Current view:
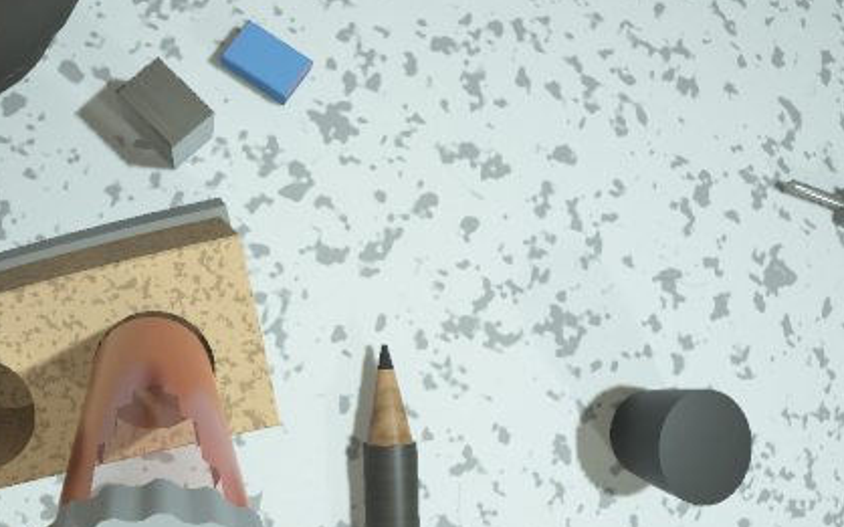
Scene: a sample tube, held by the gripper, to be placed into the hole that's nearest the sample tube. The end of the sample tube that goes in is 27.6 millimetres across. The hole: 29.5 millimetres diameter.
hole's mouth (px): [153, 370]
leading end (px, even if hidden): [151, 373]
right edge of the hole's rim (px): [215, 372]
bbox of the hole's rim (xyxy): [93, 311, 215, 428]
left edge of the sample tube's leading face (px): [98, 373]
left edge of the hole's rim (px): [92, 369]

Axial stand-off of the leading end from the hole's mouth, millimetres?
Unclear from nearly end-on: roughly 0 to 23 mm. A look from the side would settle it.
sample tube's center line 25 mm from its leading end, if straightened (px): [152, 403]
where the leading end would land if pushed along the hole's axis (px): [151, 367]

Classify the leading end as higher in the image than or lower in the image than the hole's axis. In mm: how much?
0.7 mm higher

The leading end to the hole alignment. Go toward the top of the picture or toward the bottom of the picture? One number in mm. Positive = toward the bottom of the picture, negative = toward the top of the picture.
0.7
